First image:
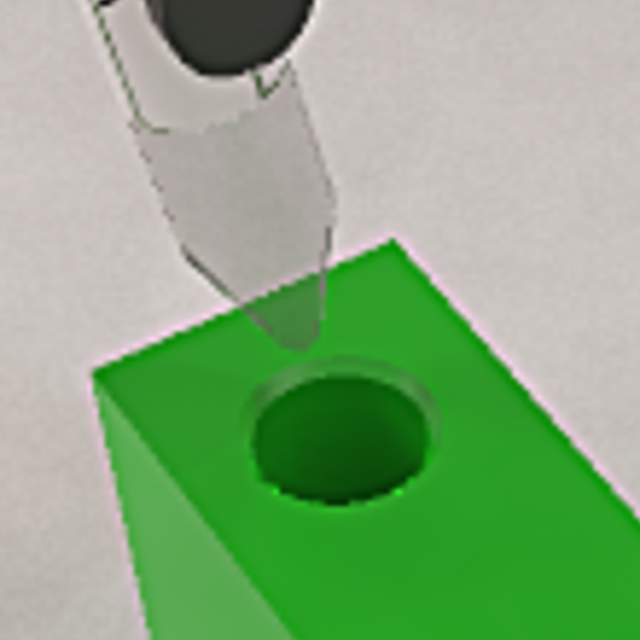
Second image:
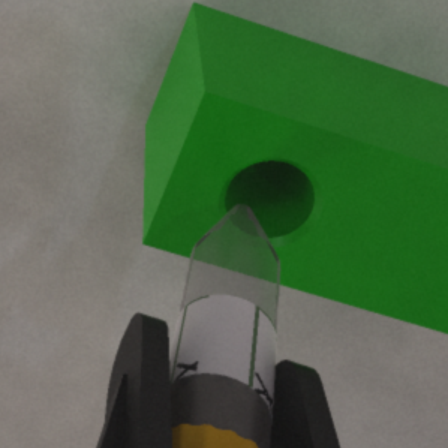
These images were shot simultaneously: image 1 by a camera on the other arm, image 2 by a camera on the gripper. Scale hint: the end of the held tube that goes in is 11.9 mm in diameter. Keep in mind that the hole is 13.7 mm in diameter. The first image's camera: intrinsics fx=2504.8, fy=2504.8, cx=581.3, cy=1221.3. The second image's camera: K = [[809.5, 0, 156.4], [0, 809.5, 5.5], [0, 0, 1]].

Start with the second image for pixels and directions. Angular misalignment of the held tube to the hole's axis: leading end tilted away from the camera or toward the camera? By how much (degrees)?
toward, 3°
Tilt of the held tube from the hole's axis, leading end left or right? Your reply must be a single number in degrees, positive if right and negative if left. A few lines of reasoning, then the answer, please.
Leading end at (242, 212)
30 mm back along its center line: (219, 385)
If it were straight, that would be at (269, 370)
The difference has a component of 53.0 px left
At about 9.06 px/mm, that's 53.0 / 9.06 = 5.8 mm
Its rear end leans asin(5.8 / 30) = 11° that way, so its leading end points right
Final answer: 11
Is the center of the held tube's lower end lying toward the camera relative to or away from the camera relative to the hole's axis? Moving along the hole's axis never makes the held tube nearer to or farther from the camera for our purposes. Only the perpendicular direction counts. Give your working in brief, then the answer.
The second image: leading end at (242, 212), hole at (270, 203)
The first image: leading end at (300, 338), hole at (339, 429)
Let g be the gap along the axis, d the offset away from the second image's camera, and s the offset to the right in the second image
s ≈ -4.4 mm
In the second image it looks 0.3 mm out along the axis: 0.56 g + 0.83 d + 0.03 s = 0.3
In the first image it looks 6.7 mm out along the axis: 0.72 g - 0.58 d - 0.38 s = 6.7
Solving: g = 4.8 mm, d = -2.7 mm
Final answer: toward
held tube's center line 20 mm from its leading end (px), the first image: (215, 105)
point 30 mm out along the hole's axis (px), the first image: (300, 84)
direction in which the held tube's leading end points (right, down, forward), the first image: [0.20, 0.50, 0.84]
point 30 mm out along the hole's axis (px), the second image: (305, 350)
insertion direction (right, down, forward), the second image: [0.00, -0.33, 0.94]
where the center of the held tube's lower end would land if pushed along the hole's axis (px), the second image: (238, 193)
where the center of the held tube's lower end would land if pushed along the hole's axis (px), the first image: (306, 388)
